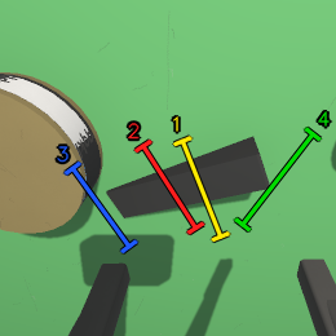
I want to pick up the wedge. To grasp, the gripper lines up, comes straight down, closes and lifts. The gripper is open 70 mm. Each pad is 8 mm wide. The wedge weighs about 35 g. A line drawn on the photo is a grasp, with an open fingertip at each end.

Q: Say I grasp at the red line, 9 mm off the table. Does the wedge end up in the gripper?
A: Yes.
